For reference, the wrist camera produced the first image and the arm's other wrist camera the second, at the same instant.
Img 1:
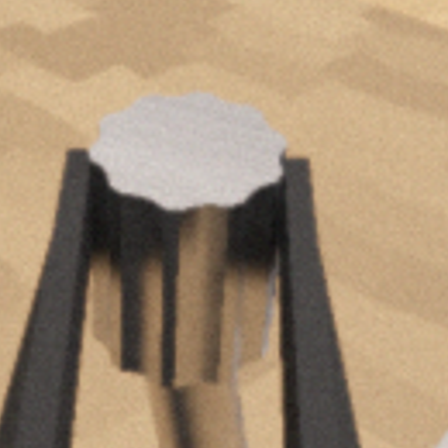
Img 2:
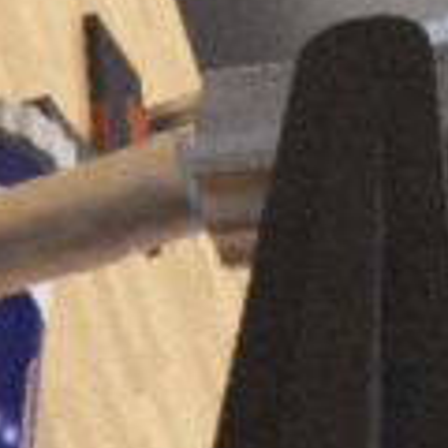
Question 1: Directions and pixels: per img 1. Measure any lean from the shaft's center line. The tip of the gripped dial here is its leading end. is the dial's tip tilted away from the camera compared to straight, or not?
yes
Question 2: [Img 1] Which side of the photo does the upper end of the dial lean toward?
The right.
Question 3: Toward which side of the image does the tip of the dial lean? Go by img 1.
Left
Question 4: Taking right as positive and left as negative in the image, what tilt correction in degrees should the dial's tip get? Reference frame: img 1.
9°
